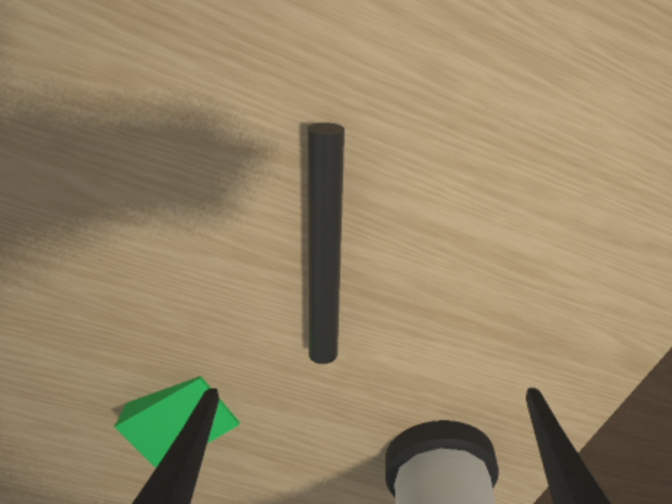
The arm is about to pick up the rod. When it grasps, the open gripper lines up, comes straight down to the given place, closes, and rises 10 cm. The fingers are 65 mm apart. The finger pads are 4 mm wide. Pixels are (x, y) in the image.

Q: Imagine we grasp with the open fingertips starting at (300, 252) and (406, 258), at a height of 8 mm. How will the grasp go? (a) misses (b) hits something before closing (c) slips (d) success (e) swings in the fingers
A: d
